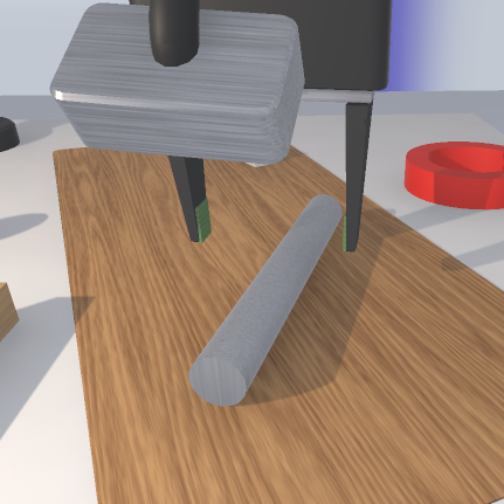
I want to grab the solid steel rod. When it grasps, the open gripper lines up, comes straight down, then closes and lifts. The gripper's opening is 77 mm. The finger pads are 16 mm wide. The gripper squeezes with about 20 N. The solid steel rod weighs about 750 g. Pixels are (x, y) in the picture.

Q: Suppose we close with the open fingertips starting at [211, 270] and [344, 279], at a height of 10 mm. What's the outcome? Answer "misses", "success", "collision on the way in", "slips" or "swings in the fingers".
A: success
